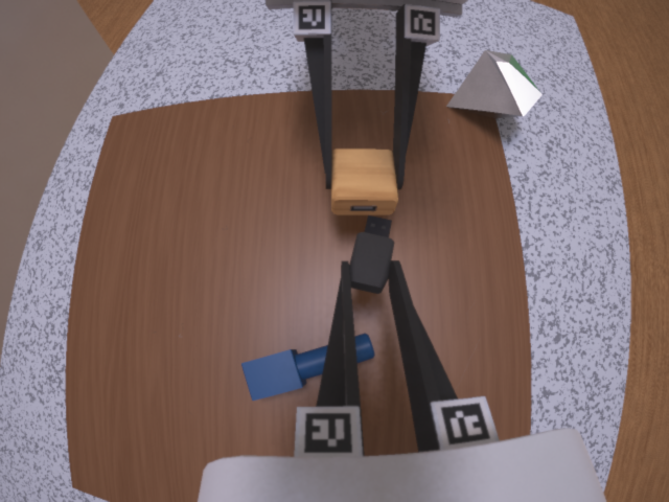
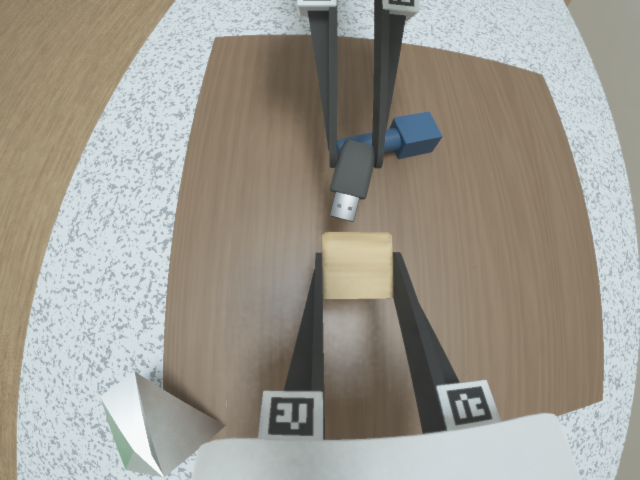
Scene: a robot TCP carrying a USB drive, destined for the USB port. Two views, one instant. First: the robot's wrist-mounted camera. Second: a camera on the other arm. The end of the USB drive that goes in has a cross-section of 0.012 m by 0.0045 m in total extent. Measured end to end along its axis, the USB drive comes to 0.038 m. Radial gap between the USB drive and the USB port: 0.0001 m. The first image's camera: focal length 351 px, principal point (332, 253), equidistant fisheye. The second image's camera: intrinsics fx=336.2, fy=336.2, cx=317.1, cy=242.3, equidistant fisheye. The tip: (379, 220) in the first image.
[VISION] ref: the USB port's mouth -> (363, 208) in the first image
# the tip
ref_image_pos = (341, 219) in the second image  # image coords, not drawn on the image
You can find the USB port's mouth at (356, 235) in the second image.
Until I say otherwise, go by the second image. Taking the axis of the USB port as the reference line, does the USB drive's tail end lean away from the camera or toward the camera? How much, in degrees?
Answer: Toward, 10 deg
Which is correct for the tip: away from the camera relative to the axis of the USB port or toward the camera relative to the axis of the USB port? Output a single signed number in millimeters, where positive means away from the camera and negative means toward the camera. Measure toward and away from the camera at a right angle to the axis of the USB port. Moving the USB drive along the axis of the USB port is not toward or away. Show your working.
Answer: The second image: tip at (341, 219), USB port at (356, 235)
The first image: tip at (379, 220), USB port at (363, 208)
Let g be the gap along the axis, d the offset away from the second image's camera, and s the offset to the right in the second image
s ≈ -7.1 mm
In the second image it looks 8.3 mm out along the axis: 0.98 g - 0.19 d = 8.3
In the first image it looks 6.0 mm out along the axis: 0.88 g + 0.46 d - 0.1 s = 6.0
Solving: g = 7.8 mm, d = -3.4 mm
Answer: -3.4
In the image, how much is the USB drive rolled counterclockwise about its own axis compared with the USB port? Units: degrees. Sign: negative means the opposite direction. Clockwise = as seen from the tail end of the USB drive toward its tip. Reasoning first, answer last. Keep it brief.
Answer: Across its tip, its midline runs from (329, 215) to (353, 222)
Matched to the USB port, that would run from (329, 215) to (353, 222)
So it's rolled about 0°
Answer: 0
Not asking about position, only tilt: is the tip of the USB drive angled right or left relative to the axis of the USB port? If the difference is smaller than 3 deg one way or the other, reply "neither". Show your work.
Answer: Tip at (341, 219)
30 mm back along its center line: (356, 159)
If it were straight, that would be at (340, 161)
The difference has a component of 15.9 px right
At about 2.01 px/mm, that's 15.9 / 2.01 = 7.9 mm
Its tail end leans asin(7.9 / 30) = 15° that way, so its tip points left
Answer: Left
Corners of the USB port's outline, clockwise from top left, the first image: (351, 206), (376, 206), (374, 210), (351, 210)
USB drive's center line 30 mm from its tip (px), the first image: (368, 271)
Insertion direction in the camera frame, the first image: [-0.01, -0.94, 0.35]
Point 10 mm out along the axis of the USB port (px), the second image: (355, 215)
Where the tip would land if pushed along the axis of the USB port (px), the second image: (341, 234)
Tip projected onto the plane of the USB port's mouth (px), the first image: (378, 206)
